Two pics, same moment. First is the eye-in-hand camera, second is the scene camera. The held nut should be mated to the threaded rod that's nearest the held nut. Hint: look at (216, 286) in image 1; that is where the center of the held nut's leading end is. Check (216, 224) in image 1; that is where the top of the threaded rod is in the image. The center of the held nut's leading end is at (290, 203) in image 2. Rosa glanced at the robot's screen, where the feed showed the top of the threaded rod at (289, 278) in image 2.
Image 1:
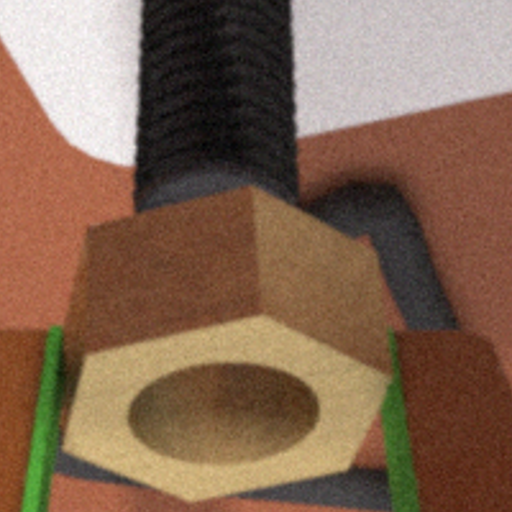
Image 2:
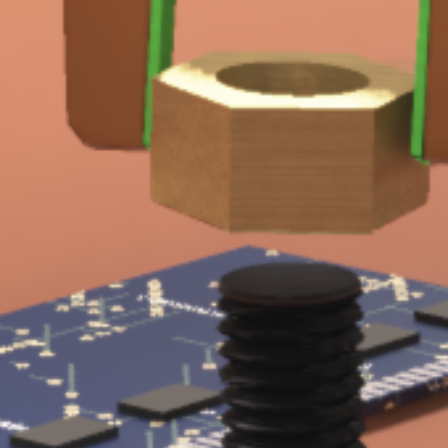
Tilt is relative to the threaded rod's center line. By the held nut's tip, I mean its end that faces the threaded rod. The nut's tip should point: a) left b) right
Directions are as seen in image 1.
b
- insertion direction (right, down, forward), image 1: [0.01, -0.78, 0.62]
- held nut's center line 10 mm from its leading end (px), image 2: (292, 81)

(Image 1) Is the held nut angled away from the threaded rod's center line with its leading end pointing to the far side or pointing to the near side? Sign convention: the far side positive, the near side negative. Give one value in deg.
0
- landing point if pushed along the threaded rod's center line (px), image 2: (292, 276)

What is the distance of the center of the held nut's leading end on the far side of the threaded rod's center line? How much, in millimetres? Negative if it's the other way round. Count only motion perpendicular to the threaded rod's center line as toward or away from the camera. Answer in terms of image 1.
-0.8

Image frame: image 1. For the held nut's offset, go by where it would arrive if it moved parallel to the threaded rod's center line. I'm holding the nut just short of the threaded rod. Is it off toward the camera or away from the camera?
It's off toward the camera.
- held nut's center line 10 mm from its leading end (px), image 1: (223, 413)
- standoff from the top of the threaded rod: 6.0 mm
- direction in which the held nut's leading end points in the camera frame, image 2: [-0.06, 0.94, 0.35]
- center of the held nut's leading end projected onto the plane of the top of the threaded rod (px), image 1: (216, 217)

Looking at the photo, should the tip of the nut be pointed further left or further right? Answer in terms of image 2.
It should be pointed further right.

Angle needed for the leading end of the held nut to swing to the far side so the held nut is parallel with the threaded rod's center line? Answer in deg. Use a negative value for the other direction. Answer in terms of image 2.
-1
